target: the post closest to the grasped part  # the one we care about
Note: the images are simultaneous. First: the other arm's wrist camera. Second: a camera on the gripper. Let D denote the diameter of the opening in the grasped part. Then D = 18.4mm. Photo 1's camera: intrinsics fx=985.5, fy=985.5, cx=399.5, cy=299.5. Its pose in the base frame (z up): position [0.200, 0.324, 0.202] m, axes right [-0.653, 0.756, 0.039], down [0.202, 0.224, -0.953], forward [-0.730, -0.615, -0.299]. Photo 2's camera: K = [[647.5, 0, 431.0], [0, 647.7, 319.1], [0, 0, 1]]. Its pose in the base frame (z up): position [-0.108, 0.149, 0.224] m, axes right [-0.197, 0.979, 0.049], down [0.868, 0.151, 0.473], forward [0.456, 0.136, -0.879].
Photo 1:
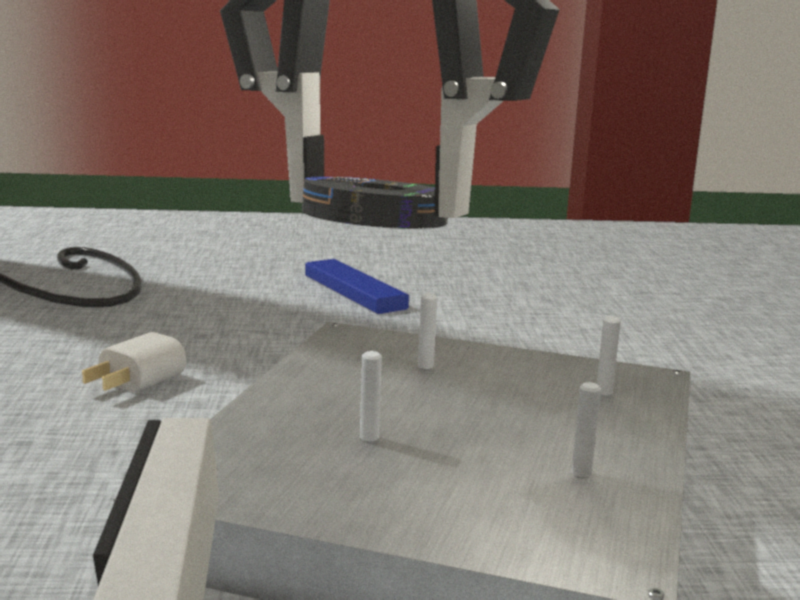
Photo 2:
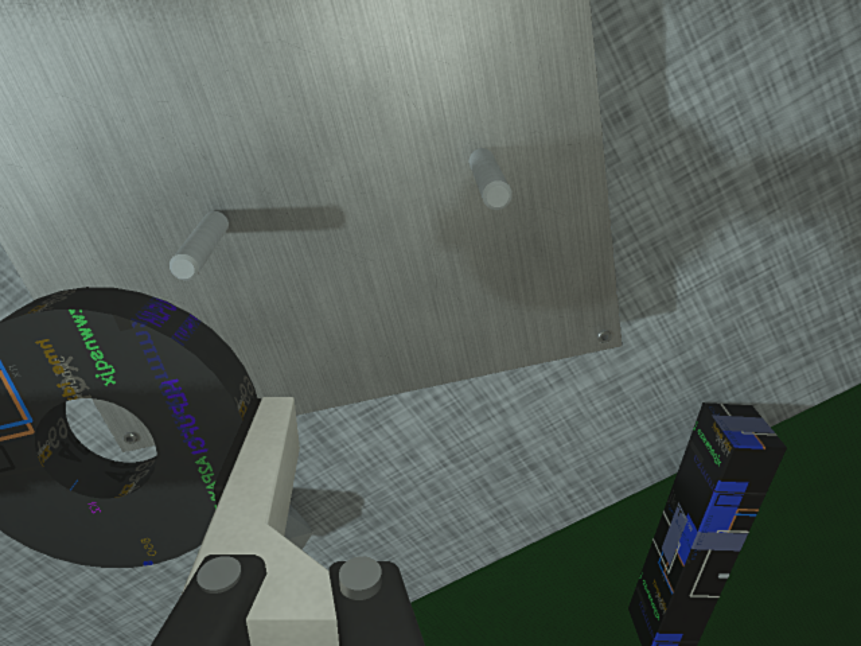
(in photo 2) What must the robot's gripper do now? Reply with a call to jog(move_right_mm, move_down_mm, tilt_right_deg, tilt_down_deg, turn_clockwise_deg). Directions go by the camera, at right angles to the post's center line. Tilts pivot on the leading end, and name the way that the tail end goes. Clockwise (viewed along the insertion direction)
jog(-2.7, -5.8, 0, 6, 0)
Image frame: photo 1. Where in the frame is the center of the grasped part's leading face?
(374, 217)
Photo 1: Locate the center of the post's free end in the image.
(372, 353)
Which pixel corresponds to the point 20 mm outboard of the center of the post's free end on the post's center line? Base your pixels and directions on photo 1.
(373, 298)
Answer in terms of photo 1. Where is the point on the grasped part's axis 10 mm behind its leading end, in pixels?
(377, 186)
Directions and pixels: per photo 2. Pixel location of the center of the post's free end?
(183, 268)
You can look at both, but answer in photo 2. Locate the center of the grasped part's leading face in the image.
(121, 416)
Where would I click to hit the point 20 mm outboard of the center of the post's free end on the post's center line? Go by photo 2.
(155, 308)
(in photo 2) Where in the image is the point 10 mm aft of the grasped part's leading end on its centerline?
(96, 449)
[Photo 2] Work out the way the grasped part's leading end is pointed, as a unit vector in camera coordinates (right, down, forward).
[-0.05, -0.38, 0.93]
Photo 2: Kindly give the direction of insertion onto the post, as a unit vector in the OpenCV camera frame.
[-0.05, -0.47, 0.88]
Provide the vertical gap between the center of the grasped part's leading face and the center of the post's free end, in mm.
49.6 mm
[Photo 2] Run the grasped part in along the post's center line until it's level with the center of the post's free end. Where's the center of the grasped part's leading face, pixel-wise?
(199, 290)
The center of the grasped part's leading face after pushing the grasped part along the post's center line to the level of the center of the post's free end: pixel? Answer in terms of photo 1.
(370, 360)
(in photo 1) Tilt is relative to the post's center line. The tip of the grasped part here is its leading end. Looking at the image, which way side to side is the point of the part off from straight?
Left
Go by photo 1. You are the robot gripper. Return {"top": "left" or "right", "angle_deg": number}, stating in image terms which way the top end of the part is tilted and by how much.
{"top": "right", "angle_deg": 3}
